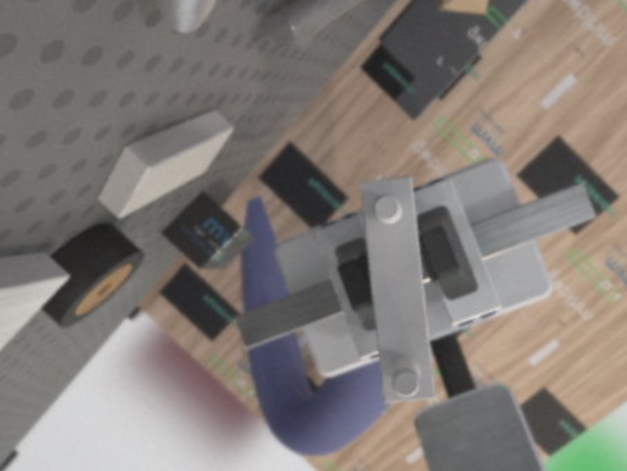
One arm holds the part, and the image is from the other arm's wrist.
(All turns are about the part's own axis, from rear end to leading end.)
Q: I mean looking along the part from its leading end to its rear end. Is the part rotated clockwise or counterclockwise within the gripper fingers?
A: clockwise
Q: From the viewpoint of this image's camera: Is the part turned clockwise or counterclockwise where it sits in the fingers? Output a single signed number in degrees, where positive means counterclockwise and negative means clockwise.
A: -15
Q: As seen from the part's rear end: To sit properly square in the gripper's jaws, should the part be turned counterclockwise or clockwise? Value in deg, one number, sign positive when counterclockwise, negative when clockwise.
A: -15
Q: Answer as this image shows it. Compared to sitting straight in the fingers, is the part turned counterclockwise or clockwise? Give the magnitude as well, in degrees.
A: clockwise, 15 deg
